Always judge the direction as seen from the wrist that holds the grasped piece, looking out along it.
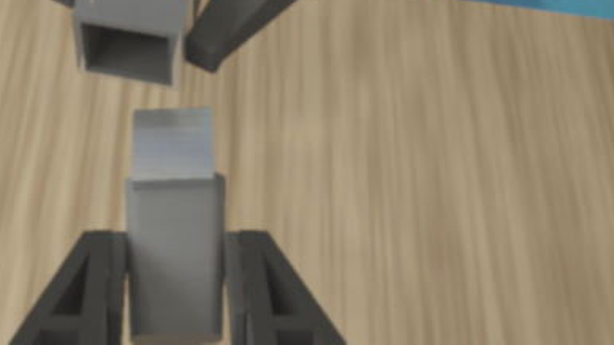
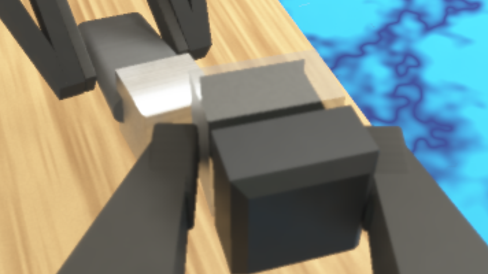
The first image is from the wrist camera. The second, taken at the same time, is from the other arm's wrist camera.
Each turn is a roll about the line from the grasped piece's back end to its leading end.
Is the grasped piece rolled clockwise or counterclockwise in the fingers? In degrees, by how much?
Counterclockwise, 4.2°
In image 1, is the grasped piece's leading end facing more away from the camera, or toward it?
Away
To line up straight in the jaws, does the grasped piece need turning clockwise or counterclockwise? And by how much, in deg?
Clockwise, 4.2°
